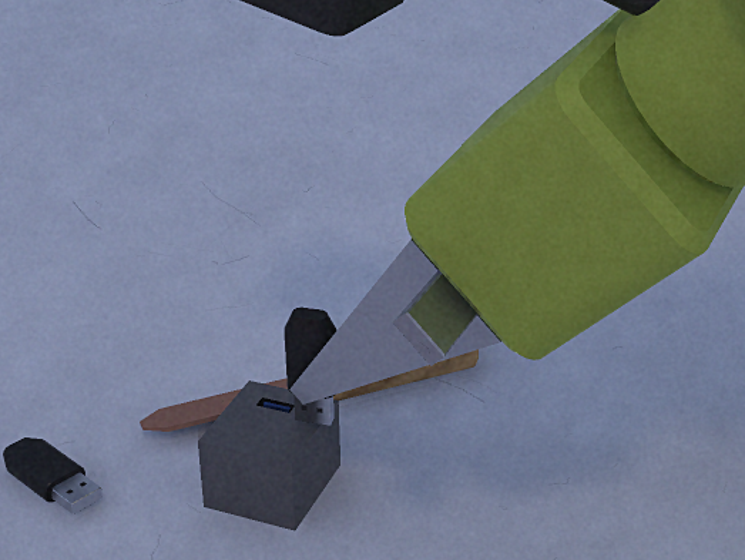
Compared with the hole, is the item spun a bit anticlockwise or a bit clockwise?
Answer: anticlockwise

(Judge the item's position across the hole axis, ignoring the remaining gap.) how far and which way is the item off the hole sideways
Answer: 13 mm right

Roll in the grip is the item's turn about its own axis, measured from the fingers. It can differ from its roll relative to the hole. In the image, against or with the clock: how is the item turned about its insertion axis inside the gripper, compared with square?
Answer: against the clock

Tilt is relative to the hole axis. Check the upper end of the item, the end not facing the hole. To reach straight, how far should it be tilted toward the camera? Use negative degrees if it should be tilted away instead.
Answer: -2°

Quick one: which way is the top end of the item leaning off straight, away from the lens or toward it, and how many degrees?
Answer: Toward the lens, 2°

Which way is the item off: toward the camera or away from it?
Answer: Toward the camera, 13 mm.
